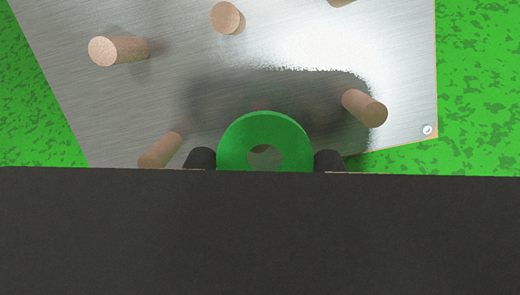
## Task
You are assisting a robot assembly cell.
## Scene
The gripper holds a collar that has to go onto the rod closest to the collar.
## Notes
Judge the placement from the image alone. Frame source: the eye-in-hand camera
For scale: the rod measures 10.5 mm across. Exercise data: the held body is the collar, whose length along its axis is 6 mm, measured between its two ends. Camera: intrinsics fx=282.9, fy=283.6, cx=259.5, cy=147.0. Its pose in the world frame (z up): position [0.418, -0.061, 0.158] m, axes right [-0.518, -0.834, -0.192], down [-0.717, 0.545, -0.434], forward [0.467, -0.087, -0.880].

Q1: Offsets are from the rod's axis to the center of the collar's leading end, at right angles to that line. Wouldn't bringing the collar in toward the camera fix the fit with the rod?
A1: Yes
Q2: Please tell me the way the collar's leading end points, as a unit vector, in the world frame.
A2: [0.68, -0.30, -0.67]
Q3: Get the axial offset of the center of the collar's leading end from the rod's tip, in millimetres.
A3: 1.8 mm
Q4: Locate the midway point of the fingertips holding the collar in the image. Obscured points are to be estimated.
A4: [264, 159]
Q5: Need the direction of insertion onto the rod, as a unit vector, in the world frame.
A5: [0.68, -0.30, -0.67]
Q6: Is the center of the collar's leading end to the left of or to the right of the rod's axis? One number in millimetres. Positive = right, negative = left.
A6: 3.4
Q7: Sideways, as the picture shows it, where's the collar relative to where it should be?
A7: Too far right
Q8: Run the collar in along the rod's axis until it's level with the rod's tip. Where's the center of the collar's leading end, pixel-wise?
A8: [264, 154]
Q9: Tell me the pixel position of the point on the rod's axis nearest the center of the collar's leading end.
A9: [257, 142]
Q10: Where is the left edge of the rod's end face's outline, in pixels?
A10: [244, 140]
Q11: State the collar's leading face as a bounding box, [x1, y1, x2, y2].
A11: [218, 110, 311, 196]
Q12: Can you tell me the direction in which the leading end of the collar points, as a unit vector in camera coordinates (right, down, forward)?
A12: [0.02, -0.36, 0.93]
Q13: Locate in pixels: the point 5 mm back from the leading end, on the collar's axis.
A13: [264, 161]
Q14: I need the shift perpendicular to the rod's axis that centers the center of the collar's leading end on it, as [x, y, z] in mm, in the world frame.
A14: [4.5, -0.1, 4.6]
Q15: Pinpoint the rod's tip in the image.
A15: [257, 141]
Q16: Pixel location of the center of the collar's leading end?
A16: [264, 156]
